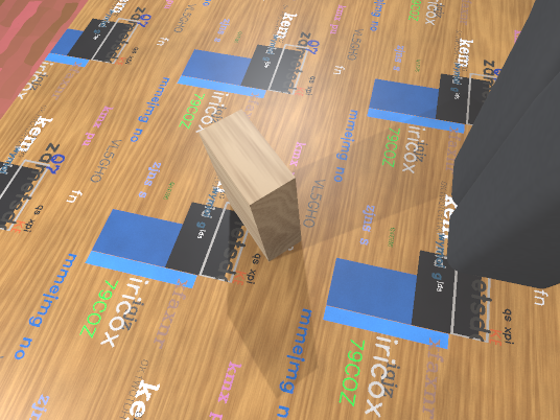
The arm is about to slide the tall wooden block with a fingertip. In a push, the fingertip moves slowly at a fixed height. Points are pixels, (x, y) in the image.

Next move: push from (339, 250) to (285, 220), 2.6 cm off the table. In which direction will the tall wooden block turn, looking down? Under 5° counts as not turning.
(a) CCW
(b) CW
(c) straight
c
